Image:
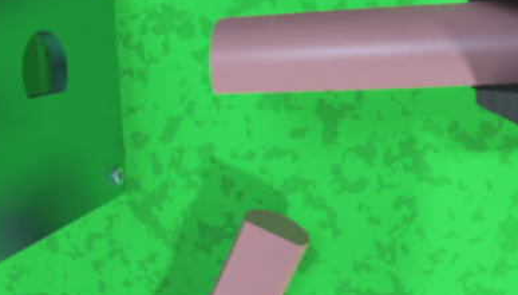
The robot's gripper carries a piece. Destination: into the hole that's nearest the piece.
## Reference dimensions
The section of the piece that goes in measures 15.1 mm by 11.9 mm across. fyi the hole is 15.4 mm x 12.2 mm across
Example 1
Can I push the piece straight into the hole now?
No. Roll the piece 3 degrees counterclockwise, as seen from its back end. Then guide it straight in.
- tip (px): [224, 64]
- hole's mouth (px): [46, 71]
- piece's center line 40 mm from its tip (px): [475, 52]
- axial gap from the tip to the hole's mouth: 34.4 mm
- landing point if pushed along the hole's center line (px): [46, 71]
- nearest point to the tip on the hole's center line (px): [224, 63]
